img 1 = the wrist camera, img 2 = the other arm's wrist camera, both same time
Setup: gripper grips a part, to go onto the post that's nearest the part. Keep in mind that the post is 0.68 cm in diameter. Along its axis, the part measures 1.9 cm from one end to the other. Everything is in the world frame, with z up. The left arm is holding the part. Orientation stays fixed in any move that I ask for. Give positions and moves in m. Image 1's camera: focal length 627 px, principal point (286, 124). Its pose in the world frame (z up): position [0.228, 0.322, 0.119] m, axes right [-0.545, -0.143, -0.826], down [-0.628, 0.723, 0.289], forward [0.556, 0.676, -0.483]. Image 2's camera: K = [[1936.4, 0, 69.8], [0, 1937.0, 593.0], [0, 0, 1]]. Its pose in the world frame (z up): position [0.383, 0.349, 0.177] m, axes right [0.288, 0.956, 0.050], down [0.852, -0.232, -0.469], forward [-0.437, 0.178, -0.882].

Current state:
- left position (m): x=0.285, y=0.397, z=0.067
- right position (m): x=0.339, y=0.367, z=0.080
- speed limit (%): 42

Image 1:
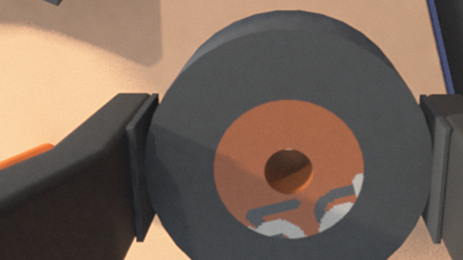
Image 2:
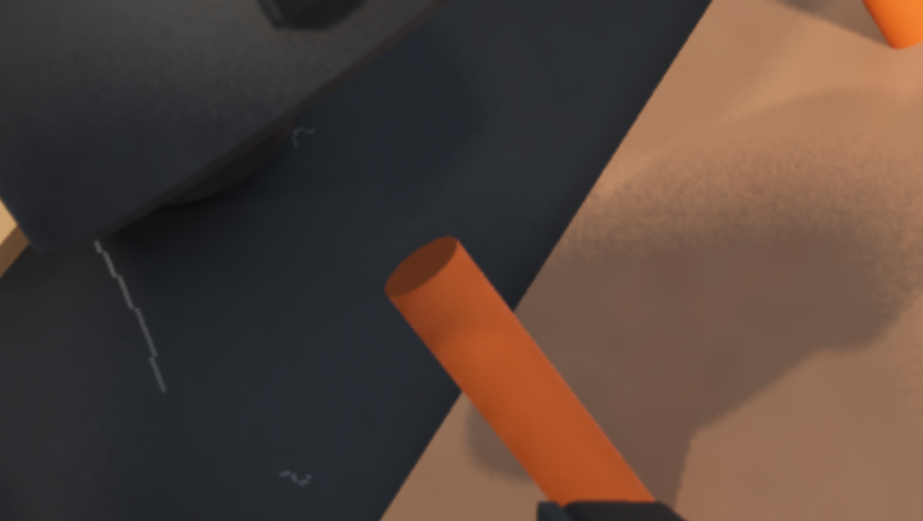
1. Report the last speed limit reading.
42%
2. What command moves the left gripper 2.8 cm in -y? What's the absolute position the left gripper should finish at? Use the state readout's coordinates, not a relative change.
x=0.285, y=0.369, z=0.067
